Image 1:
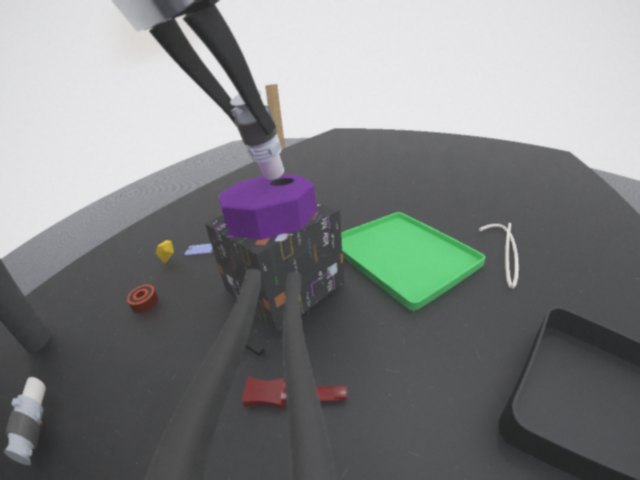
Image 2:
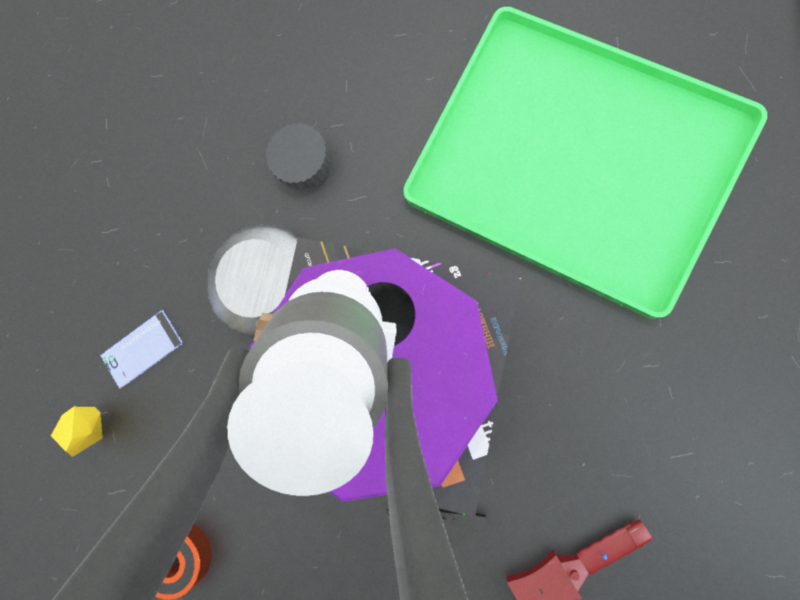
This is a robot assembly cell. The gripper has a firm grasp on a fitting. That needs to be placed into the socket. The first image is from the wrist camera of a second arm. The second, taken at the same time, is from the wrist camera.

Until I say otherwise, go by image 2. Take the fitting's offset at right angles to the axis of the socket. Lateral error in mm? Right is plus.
-14 mm
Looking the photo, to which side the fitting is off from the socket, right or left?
Left
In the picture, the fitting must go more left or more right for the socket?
More right
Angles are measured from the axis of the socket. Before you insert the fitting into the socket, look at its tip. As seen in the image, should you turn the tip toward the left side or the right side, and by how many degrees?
The right side, 9 degrees
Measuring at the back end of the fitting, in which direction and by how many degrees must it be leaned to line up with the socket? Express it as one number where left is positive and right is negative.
+9°
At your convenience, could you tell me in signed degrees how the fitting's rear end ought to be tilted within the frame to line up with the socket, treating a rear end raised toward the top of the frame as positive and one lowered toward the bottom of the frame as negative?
+23°
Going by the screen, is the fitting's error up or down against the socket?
The error is up on the screen.
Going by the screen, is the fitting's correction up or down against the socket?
The correction is down on the screen.
